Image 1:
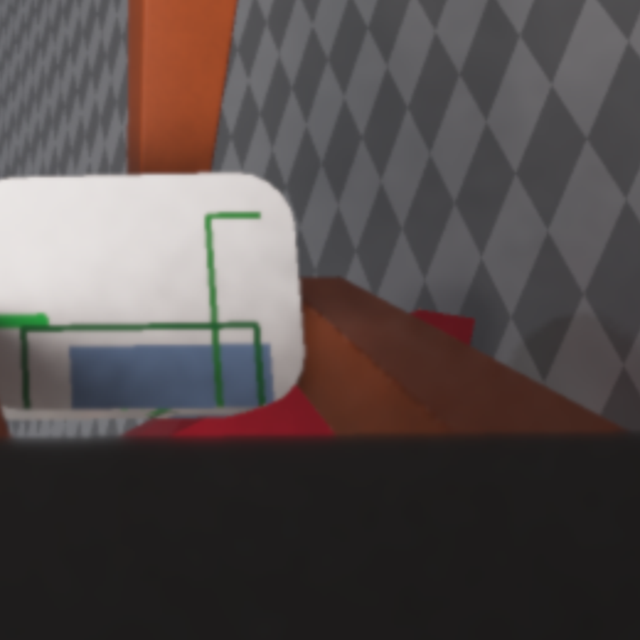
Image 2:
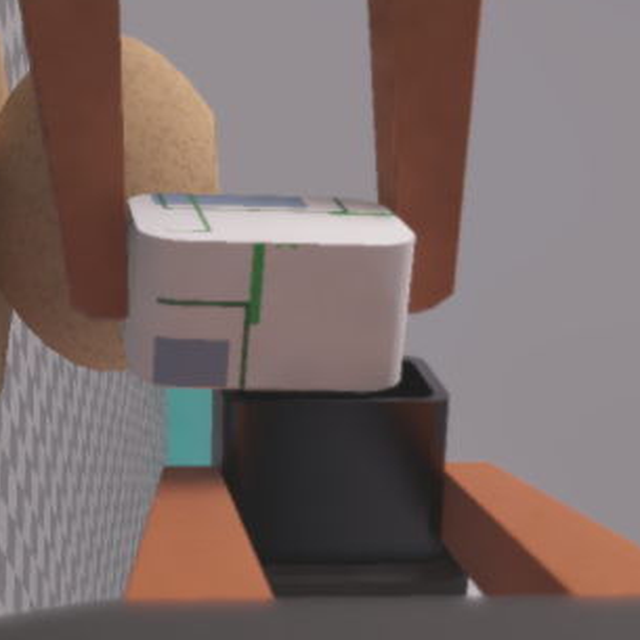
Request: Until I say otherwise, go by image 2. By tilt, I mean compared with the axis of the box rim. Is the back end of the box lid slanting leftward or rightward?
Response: It slants rightward.

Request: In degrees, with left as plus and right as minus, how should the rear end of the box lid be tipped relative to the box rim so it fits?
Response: +3°

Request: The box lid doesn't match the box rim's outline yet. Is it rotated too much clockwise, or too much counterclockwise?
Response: It's rotated too much counterclockwise.

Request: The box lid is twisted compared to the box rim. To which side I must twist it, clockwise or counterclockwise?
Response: Clockwise

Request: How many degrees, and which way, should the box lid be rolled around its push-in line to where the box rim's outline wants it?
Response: 2° clockwise.

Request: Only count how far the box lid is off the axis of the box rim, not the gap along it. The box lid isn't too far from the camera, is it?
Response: Yes, it is.

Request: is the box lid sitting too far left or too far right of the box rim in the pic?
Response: too far left
